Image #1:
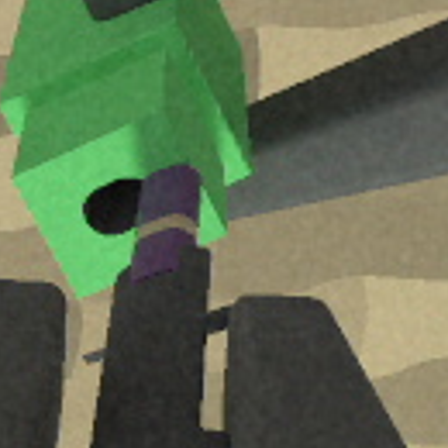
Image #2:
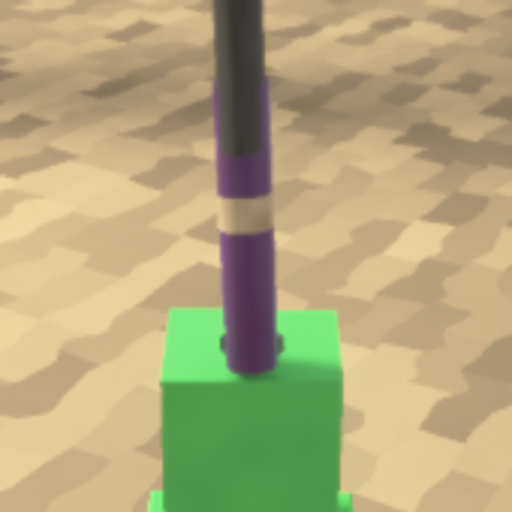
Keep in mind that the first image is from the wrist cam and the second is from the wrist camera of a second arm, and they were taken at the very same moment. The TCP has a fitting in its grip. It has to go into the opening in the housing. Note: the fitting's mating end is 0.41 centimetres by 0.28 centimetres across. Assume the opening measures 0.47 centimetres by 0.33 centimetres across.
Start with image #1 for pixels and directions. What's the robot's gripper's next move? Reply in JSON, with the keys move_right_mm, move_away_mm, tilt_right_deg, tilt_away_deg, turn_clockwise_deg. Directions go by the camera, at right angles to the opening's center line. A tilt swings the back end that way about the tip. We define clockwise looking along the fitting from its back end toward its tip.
{"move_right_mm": -3.3, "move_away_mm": 1.9, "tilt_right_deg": 2, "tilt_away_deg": -4, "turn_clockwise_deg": -3}
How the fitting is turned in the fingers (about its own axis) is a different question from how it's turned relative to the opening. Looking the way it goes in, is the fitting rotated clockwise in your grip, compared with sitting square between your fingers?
No
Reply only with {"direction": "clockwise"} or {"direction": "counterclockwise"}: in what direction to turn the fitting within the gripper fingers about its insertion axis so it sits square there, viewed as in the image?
{"direction": "clockwise"}
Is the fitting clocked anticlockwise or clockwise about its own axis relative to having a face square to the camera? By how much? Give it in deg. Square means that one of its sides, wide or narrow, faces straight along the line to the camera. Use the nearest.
anticlockwise, 29°
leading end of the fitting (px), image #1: (171, 184)
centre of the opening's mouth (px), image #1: (119, 206)
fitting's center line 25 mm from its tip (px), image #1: (149, 393)
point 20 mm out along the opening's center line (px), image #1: (107, 346)
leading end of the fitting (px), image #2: (252, 363)
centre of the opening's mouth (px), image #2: (252, 343)
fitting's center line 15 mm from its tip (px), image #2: (240, 64)
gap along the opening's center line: 0.3 mm
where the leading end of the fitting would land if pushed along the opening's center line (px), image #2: (252, 368)
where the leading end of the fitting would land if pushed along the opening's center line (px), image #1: (171, 183)
